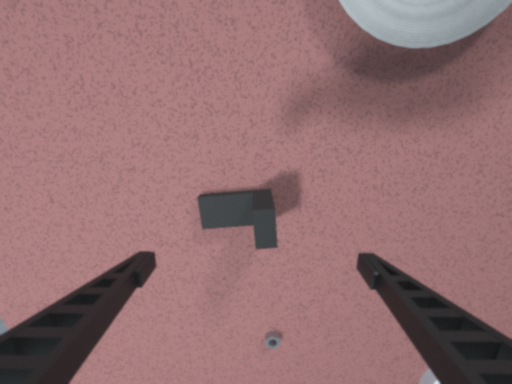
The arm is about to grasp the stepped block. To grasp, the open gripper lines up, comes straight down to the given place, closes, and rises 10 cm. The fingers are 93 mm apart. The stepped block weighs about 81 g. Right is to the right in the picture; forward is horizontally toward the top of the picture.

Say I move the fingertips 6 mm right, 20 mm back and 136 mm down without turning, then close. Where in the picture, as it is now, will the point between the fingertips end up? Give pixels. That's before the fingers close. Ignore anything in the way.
[262, 204]

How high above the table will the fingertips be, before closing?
36 mm

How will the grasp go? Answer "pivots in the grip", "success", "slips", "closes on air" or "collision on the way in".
success

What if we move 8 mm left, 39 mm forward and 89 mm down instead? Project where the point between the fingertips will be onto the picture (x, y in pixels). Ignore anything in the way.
[247, 152]

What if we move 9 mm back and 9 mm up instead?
[255, 288]

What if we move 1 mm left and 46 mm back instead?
[255, 338]
